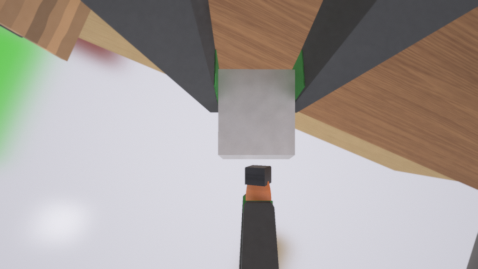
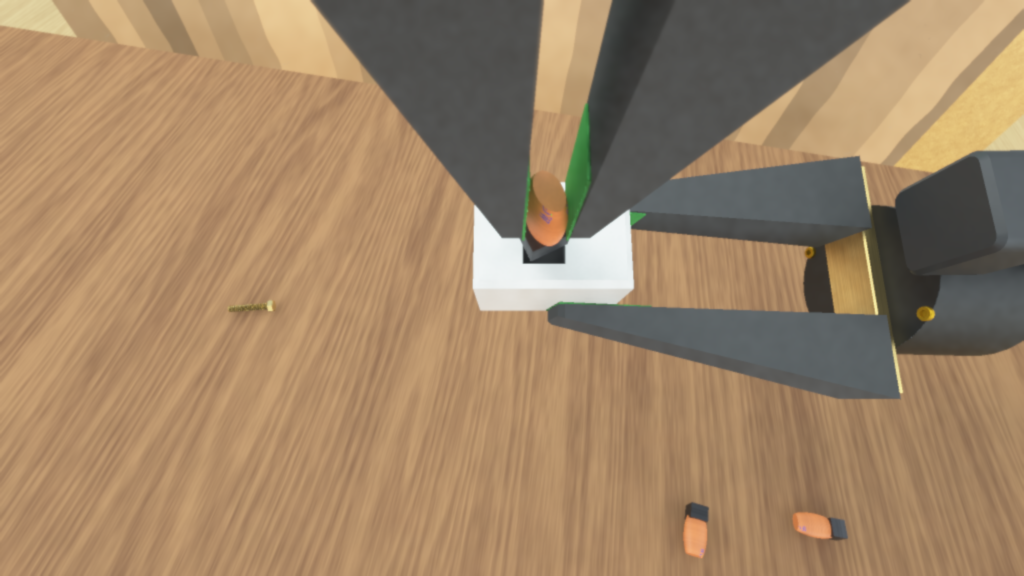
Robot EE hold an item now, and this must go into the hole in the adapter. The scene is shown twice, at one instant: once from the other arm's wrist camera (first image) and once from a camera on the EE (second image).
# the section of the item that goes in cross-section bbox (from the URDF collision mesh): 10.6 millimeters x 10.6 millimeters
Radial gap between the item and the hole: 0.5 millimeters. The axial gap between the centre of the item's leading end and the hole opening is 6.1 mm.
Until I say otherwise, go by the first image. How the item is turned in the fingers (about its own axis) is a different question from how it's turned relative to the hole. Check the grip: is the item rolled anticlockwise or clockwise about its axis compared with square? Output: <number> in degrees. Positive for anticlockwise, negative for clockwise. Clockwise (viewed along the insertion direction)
26

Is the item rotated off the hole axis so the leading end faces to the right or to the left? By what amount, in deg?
0°

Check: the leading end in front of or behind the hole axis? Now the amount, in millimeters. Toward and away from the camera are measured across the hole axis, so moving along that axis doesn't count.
behind, 1 mm

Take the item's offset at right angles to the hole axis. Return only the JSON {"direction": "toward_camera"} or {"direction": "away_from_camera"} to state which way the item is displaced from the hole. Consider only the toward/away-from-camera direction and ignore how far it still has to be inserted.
{"direction": "away_from_camera"}

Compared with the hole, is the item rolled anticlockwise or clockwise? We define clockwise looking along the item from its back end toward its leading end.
anticlockwise

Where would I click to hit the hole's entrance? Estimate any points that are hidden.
(258,154)

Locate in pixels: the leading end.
(258,166)

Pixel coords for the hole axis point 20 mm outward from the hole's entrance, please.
(258,194)

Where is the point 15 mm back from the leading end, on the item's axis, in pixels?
(258,195)

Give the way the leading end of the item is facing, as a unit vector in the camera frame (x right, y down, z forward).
[0.00, -1.00, 0.02]

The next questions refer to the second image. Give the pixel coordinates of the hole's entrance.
(543,243)

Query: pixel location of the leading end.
(540,235)

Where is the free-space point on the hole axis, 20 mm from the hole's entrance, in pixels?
(549,217)

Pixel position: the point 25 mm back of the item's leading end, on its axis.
(548,197)

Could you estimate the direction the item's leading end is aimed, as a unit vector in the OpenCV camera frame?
[-0.01, 0.22, 0.98]

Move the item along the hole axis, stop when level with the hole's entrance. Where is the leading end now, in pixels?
(538,243)

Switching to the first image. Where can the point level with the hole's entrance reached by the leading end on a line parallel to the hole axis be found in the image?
(258,154)

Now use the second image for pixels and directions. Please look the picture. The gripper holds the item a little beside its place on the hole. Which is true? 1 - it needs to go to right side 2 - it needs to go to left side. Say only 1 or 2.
1
